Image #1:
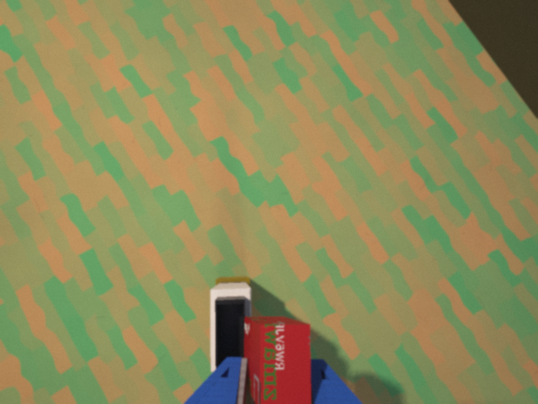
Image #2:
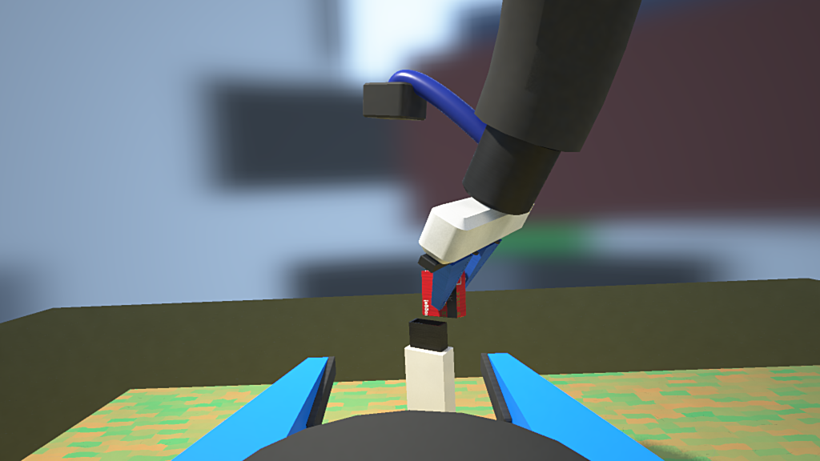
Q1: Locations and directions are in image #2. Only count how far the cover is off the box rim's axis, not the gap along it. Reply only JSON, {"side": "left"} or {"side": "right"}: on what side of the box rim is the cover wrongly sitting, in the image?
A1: {"side": "right"}
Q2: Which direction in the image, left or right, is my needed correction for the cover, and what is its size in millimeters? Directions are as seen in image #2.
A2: Left, 11.9 mm
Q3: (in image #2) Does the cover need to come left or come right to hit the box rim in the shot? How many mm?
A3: Left, 11.9 mm
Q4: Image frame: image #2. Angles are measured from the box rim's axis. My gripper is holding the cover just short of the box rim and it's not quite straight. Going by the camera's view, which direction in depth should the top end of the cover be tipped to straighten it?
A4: Toward the camera
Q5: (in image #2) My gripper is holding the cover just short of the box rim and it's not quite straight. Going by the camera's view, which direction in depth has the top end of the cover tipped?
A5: Away from the camera
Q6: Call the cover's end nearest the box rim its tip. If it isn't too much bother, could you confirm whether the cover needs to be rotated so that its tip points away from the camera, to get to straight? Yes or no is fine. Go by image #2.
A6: Yes
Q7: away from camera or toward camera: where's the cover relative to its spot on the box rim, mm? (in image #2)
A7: away from camera, 6.0 mm
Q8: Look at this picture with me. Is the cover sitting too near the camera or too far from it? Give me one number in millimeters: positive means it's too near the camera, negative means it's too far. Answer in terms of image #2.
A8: -6.0 mm
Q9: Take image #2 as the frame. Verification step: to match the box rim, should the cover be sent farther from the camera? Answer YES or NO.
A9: NO
